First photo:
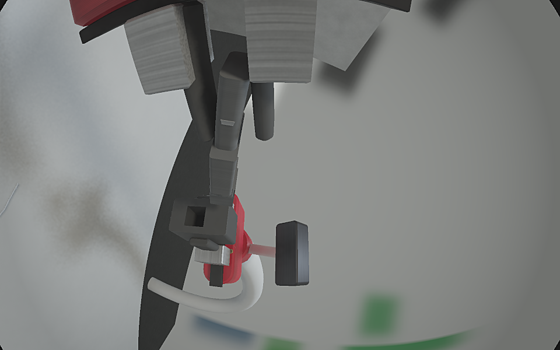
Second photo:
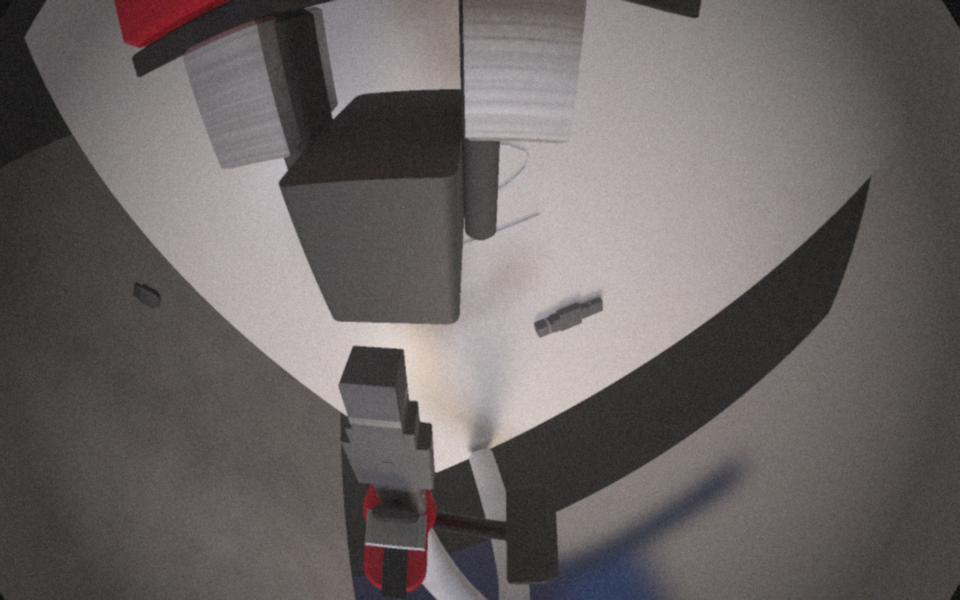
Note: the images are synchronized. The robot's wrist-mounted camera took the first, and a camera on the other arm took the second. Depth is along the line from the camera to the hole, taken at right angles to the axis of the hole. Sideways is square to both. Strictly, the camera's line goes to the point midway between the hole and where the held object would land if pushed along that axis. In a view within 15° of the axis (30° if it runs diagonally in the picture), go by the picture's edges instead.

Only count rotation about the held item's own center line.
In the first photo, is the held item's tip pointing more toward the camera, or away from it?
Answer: away
